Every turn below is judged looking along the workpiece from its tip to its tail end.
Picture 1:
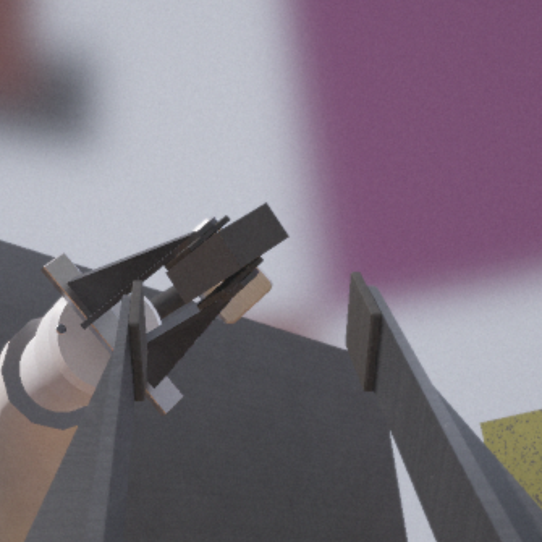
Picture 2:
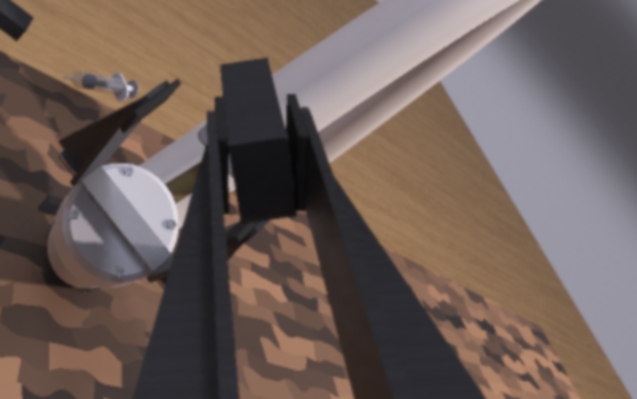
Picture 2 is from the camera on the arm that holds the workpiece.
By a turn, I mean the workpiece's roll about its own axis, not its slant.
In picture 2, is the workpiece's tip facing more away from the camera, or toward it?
away

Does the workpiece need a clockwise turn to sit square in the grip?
no

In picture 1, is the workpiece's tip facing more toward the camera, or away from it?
toward
